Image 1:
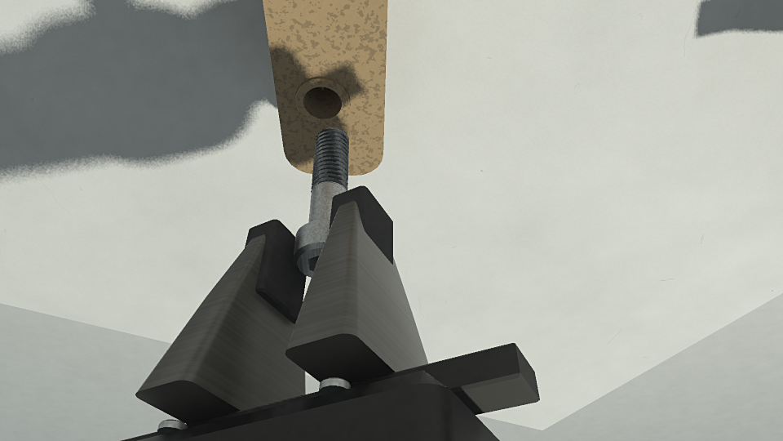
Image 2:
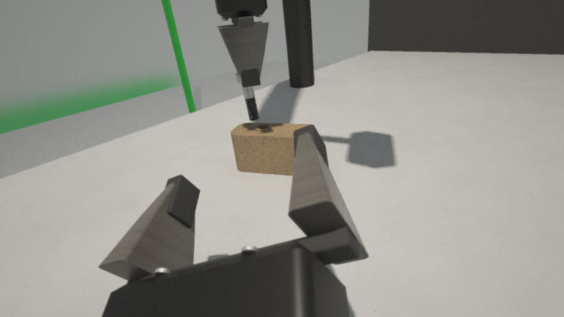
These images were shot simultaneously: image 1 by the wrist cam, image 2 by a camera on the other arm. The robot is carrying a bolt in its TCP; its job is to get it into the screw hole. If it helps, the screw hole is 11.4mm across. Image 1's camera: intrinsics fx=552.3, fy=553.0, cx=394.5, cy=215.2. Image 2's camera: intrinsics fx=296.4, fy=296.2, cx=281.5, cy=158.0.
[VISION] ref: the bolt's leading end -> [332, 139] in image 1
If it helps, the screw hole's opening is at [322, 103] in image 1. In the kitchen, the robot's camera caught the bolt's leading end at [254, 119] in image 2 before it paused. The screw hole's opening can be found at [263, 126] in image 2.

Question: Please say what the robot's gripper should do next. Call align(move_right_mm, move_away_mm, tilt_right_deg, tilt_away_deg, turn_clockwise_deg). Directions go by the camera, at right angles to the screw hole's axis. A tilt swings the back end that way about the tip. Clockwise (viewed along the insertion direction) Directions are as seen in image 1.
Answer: align(-4.4, -5.7, -2, -3, 0)
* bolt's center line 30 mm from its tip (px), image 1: [327, 217]
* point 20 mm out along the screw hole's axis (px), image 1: [315, 146]
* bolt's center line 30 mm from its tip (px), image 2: [247, 88]
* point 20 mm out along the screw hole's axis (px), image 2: [260, 106]
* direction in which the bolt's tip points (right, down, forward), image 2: [0.16, 0.87, 0.47]
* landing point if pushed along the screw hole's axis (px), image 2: [255, 127]
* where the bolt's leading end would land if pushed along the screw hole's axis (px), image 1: [334, 120]
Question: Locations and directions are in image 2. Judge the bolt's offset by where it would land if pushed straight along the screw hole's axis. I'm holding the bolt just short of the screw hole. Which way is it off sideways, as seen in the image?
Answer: Left.
